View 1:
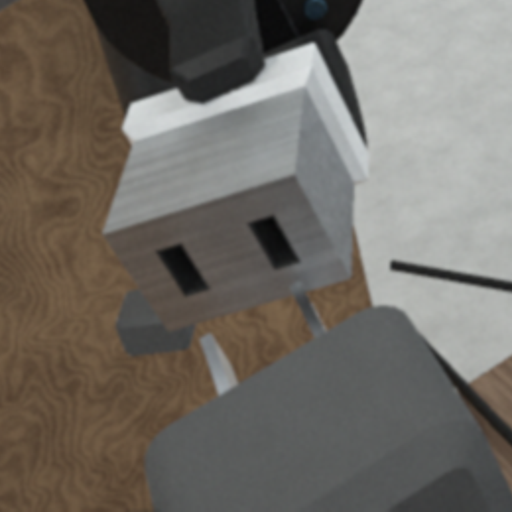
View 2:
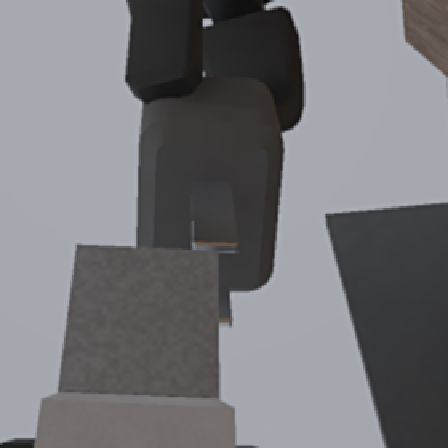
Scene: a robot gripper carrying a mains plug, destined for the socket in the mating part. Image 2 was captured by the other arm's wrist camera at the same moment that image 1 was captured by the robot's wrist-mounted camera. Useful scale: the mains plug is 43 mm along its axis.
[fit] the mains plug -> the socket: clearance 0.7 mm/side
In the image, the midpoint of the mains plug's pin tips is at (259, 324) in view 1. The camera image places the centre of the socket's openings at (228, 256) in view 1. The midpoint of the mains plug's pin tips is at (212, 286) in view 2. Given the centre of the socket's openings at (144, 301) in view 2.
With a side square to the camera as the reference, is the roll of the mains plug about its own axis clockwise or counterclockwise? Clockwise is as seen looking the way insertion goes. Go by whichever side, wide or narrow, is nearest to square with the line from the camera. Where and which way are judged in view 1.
Counterclockwise
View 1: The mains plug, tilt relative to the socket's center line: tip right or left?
Left
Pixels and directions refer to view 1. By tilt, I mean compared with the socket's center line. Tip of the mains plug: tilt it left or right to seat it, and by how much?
Right by 19°
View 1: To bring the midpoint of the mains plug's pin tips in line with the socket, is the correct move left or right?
Left
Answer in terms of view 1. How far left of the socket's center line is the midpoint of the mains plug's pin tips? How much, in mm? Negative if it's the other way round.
-5
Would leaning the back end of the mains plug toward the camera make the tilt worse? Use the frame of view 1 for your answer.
Yes
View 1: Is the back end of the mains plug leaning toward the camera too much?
Yes
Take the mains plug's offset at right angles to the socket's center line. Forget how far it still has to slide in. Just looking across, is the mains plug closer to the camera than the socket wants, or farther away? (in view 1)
farther away
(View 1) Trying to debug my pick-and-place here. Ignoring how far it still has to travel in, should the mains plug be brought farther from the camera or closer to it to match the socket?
Closer
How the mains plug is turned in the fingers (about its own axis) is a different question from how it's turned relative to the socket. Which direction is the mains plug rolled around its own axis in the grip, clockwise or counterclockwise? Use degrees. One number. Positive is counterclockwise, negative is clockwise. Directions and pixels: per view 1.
+25
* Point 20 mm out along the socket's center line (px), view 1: (205, 382)
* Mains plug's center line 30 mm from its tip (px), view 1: (332, 494)
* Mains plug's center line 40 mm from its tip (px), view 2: (204, 156)
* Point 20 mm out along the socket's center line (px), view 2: (151, 187)
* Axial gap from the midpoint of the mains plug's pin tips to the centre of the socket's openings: 3 mm
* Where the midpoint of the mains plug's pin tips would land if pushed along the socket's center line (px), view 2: (213, 306)
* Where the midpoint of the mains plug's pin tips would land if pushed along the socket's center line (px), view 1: (261, 307)
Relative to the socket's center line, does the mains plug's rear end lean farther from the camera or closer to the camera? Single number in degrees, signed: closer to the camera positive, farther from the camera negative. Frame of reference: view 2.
-22
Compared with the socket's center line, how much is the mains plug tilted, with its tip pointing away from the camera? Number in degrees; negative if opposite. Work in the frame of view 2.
-22
